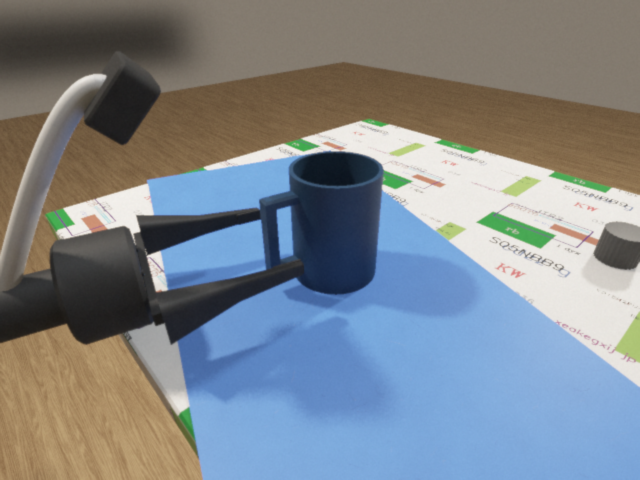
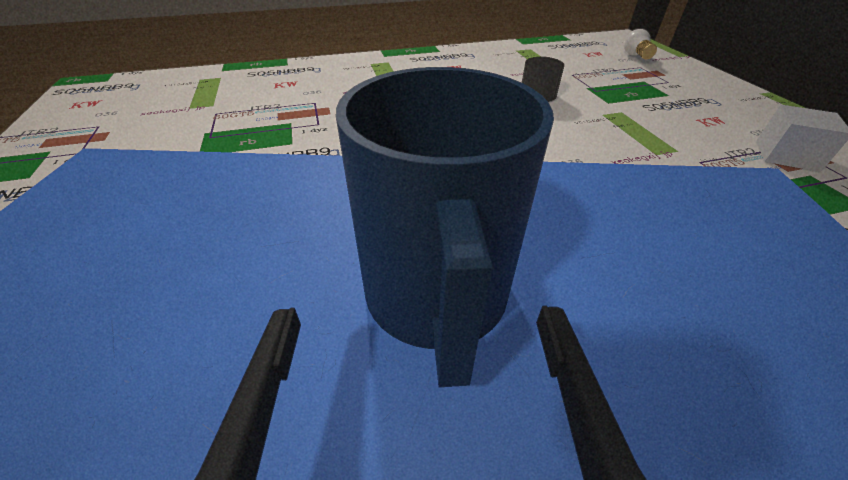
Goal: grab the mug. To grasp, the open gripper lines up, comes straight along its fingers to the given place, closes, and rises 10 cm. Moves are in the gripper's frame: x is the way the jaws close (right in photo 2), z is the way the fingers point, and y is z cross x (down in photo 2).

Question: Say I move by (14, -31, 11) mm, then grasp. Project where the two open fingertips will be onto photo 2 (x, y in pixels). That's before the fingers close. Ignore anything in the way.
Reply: (328, 232) and (592, 231)

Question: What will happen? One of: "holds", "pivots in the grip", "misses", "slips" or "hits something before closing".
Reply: holds

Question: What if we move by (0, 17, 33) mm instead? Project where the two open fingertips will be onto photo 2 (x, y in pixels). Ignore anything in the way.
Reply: (322, 277) and (514, 275)

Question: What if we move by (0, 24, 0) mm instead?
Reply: (311, 351) and (526, 349)

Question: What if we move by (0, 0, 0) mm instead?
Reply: (297, 315) and (537, 313)
